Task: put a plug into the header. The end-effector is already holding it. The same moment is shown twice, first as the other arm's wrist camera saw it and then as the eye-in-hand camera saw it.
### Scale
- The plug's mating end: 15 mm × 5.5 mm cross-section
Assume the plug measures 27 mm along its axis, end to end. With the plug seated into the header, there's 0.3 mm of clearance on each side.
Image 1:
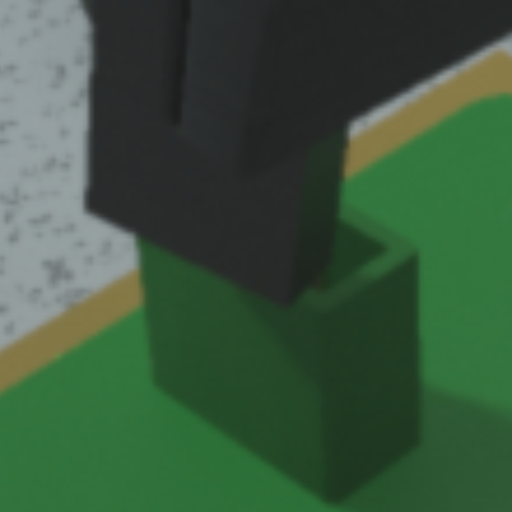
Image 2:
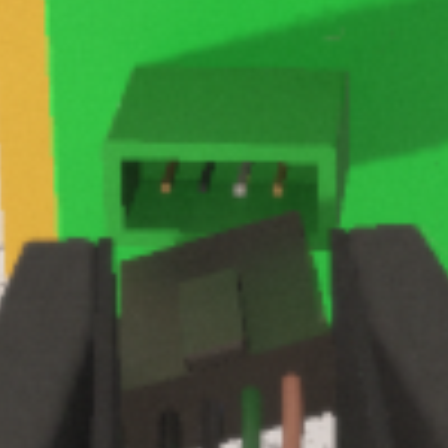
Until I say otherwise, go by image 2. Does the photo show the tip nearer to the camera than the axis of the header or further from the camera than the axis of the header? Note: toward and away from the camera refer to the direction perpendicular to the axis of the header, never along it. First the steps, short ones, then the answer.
Image 2: tip at (217, 265), header at (219, 197)
Image 1: tip at (208, 240), header at (272, 218)
Let g be the gap along the axis, d the offset away from image 2's camera, and s the offset to the right in image 2
s ≈ 1.3 mm
In image 2 it looks 5.3 mm out along the axis: 0.41 g + 0.91 d - 0.01 s = 5.3
In image 1 it looks -1.1 mm out along the axis: 0.79 g - 0.27 d - 0.56 s = -1.1
Solving: g = 1.3 mm, d = 5.2 mm
Answer: further
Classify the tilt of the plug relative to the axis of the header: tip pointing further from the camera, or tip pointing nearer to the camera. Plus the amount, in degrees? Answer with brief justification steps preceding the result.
Tip at (217, 265)
20 mm back along its center line: (227, 364)
If it were straight, that would be at (188, 378)
The difference has a component of 22.4 px nearer to the camera
At about 12.1 px/mm, that's 22.4 / 12.1 = 1.9 mm
Its rear end leans asin(1.9 / 20) = 5° that way, so its tip points further from the camera
Answer: 5 degrees further
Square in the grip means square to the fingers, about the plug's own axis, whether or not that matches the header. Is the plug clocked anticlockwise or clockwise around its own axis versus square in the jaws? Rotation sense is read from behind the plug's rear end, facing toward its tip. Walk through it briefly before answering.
Across its tip, its midline runs from (128, 291) to (307, 238)
Square in the fingers, that would run from (123, 269) to (311, 261)
So it's rolled about 15° anticlockwise
Answer: anticlockwise
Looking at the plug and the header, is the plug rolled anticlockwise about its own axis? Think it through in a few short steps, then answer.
Across its tip, its midline runs from (128, 291) to (307, 238)
Matched to the header, that would run from (123, 268) to (311, 262)
So it's rolled about 16° anticlockwise
Answer: yes
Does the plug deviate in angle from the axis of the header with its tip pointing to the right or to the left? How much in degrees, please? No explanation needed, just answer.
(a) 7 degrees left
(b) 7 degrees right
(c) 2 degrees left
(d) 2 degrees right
a
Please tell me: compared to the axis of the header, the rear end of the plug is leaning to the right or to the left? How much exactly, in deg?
7 degrees right
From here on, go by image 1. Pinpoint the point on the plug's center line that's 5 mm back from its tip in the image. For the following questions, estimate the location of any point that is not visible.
(213, 181)
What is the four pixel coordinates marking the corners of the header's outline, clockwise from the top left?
(156, 189), (225, 149), (391, 248), (322, 293)
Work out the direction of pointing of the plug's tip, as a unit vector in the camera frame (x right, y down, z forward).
[-0.18, 0.70, 0.69]
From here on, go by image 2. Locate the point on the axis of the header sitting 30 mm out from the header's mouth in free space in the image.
(173, 367)
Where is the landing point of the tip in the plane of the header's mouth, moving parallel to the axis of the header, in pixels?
(219, 258)
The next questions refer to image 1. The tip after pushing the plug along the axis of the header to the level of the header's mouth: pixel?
(209, 255)
